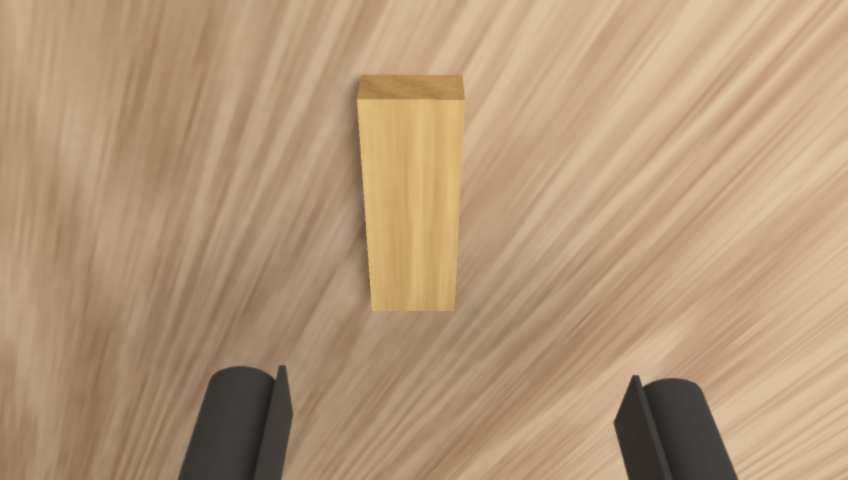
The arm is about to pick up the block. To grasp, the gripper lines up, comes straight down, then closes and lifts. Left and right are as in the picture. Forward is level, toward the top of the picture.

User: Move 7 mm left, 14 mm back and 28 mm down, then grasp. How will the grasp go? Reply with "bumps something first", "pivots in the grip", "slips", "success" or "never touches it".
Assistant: never touches it
